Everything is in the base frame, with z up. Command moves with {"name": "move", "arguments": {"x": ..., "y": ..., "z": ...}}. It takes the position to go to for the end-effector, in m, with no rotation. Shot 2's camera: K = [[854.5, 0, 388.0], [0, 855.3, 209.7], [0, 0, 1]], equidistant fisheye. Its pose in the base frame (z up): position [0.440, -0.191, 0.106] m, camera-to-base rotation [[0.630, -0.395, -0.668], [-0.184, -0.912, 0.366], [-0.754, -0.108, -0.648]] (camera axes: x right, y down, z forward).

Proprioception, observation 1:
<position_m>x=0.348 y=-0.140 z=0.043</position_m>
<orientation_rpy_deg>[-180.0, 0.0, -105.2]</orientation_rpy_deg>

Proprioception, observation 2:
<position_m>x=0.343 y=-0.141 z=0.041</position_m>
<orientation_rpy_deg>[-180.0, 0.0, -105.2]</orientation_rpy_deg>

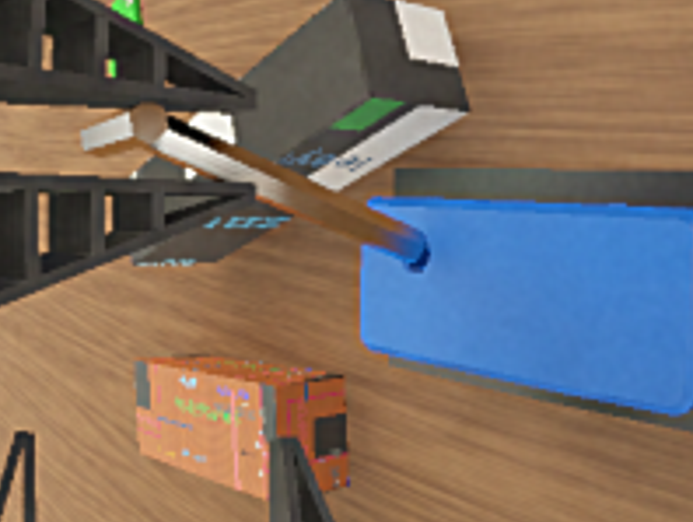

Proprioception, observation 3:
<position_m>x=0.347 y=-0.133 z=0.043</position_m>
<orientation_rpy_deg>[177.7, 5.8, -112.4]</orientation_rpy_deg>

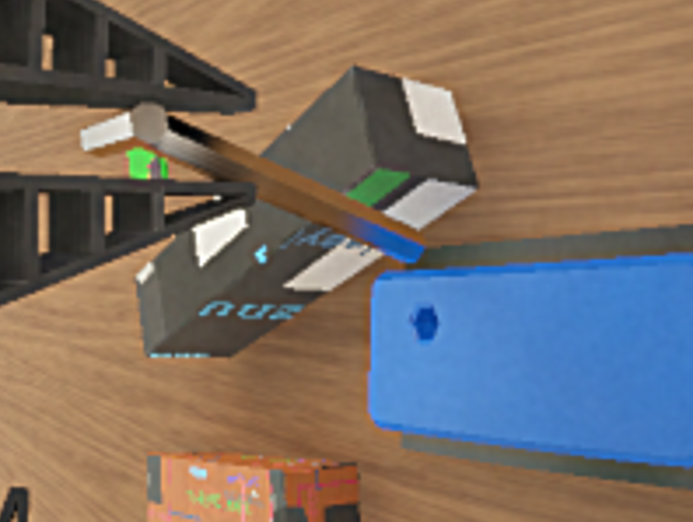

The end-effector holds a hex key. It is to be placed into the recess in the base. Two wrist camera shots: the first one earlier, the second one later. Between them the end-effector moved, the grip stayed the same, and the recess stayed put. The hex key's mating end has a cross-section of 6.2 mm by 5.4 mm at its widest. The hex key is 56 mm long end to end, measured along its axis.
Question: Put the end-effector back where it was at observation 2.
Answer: {"name": "move", "arguments": {"x": 0.343, "y": -0.141, "z": 0.041}}
